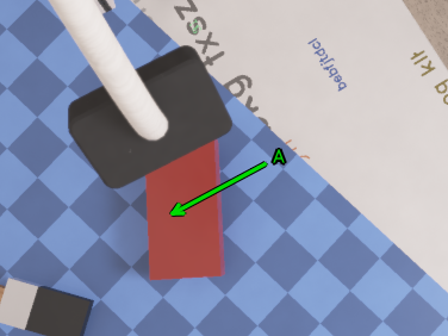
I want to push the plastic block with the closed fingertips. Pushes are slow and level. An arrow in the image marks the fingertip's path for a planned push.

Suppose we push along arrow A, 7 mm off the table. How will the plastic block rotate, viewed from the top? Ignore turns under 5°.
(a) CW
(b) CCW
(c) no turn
b
